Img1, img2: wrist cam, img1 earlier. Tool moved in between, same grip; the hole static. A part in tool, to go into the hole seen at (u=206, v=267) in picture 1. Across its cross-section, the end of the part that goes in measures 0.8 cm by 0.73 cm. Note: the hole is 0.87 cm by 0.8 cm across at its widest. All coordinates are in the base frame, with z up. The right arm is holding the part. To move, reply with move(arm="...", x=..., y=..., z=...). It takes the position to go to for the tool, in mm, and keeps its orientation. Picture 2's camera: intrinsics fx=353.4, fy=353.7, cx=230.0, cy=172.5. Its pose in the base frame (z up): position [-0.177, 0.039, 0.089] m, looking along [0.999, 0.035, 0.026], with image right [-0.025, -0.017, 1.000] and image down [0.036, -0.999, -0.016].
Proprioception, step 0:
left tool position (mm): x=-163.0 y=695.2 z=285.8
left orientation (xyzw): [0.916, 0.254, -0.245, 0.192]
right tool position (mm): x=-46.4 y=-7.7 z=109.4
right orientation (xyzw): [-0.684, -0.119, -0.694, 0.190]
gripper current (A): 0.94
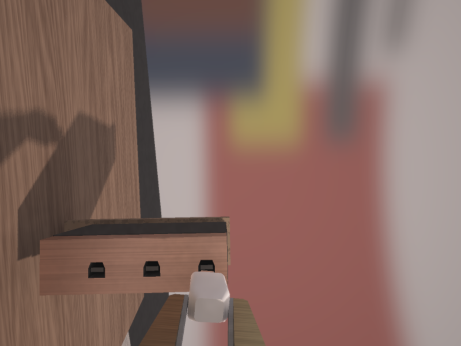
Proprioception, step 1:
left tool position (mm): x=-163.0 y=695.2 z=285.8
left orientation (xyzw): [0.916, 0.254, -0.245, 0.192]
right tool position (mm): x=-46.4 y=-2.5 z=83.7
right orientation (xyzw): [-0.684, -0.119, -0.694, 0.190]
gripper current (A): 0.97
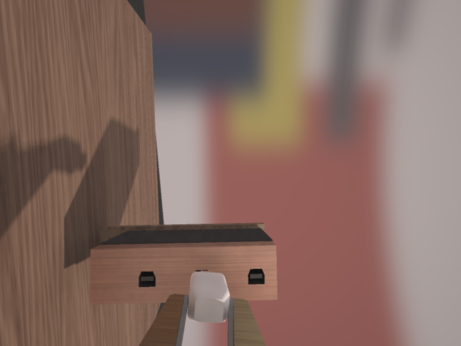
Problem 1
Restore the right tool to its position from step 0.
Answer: move(arm="right", x=-46.4, y=-7.7, z=109.4)
